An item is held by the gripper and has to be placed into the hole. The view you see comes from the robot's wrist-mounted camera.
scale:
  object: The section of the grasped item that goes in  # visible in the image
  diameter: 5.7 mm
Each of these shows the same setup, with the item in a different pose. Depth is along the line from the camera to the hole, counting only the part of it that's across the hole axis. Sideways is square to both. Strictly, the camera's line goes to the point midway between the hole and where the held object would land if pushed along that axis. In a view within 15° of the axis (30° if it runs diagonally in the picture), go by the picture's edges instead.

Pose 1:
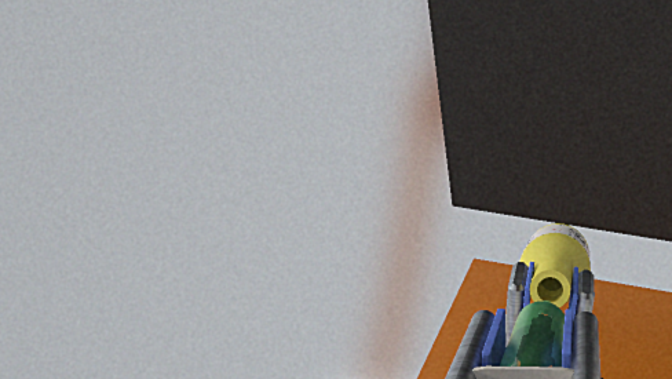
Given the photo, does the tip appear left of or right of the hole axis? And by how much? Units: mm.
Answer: 0.0 mm

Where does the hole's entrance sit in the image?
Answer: (550, 289)

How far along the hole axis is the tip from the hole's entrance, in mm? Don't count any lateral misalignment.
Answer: Hard to tell from nearly end-on: about 17 to 42 mm. A look from the side would help.

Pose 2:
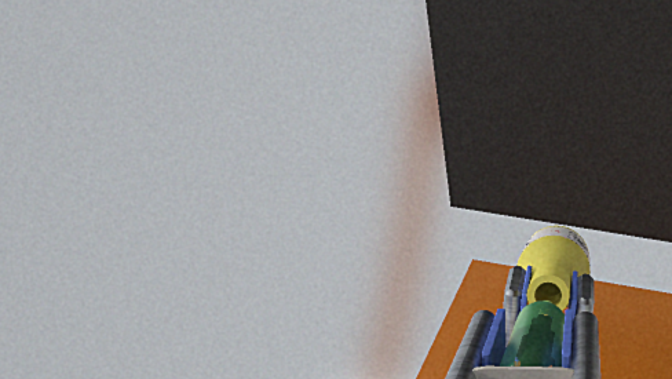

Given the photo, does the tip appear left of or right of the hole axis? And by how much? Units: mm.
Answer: right, 0.2 mm

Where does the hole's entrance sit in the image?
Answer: (548, 295)

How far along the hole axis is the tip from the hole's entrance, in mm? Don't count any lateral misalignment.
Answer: Hard to tell from nearly end-on: about 7 to 31 mm. A look from the side would help.

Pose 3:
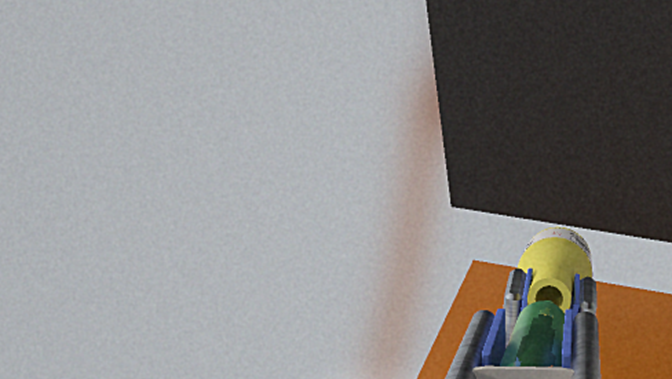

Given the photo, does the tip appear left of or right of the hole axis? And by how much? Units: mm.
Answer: left, 0.2 mm

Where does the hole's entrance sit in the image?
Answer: (549, 299)

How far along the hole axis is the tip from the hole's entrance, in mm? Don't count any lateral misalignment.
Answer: Hard to tell from nearly end-on: about 1 to 24 mm. A look from the side would help.

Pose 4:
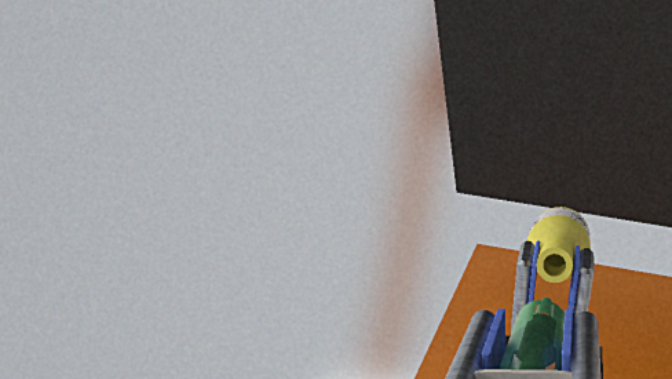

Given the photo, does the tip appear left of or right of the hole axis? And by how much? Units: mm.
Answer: left, 0.2 mm

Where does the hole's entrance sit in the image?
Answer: (554, 265)

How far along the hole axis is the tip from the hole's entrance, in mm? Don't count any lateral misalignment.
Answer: Hard to tell from nearly end-on: about 47 to 75 mm. A look from the side would help.

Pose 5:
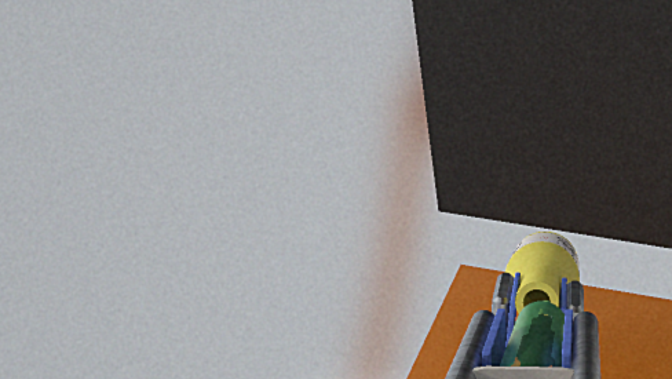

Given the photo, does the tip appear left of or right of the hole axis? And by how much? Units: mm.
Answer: right, 3.5 mm

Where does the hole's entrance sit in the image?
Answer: (536, 302)

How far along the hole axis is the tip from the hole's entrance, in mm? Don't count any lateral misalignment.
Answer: Hard to tell from nearly end-on: about 3 to 27 mm. A look from the side would help.

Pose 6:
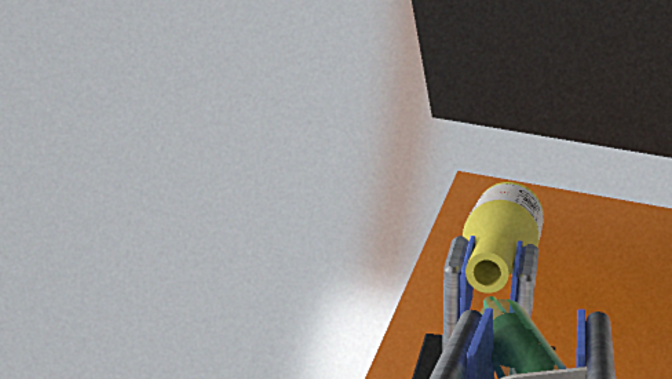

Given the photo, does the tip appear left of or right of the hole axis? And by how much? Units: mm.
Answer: right, 4.2 mm

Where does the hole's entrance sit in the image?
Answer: (487, 272)

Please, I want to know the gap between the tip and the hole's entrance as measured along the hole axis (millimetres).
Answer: 15.8 mm

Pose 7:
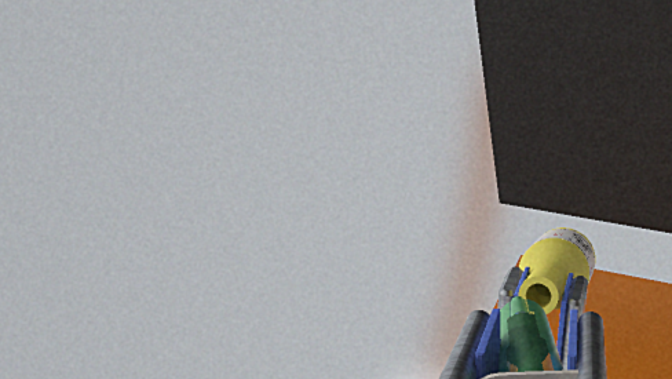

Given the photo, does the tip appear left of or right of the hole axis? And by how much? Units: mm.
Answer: left, 2.0 mm

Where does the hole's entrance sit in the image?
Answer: (538, 296)

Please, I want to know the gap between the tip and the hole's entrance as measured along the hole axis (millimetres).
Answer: 26.5 mm
